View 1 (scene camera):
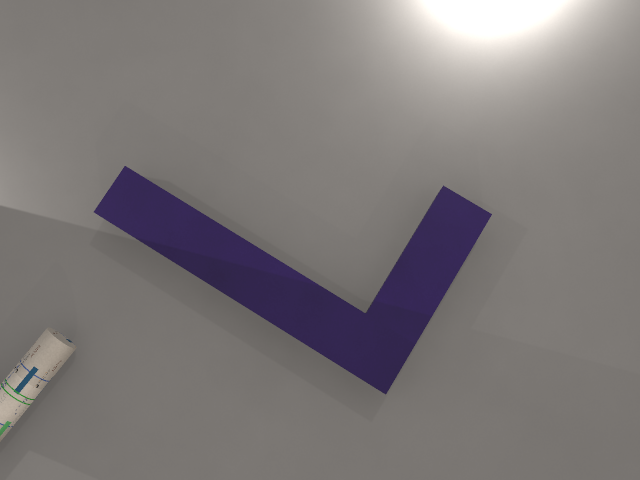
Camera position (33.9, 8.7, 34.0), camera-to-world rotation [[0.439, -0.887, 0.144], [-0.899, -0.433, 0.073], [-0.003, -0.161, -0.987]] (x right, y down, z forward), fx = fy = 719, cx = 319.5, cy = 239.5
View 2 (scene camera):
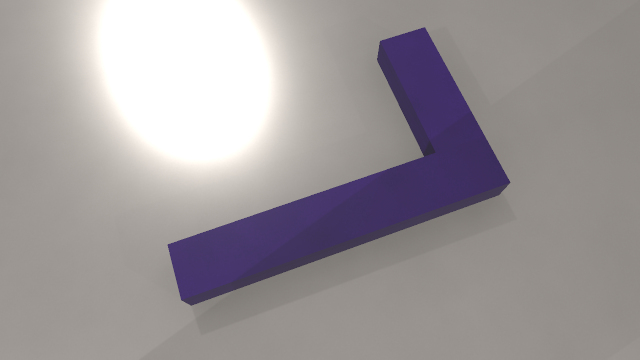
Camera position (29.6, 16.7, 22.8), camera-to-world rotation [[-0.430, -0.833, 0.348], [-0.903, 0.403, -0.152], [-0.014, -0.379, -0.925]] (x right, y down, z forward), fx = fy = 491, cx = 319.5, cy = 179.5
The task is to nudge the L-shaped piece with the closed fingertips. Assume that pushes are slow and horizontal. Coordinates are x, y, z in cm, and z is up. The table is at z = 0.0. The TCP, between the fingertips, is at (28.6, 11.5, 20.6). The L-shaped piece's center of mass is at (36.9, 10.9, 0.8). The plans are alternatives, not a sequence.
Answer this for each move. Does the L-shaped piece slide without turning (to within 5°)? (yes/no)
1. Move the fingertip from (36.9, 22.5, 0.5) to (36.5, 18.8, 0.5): yes
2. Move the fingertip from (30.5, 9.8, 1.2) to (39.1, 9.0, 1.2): no
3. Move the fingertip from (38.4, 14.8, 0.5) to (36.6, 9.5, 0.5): yes
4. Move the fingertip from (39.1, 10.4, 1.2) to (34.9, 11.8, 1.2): yes
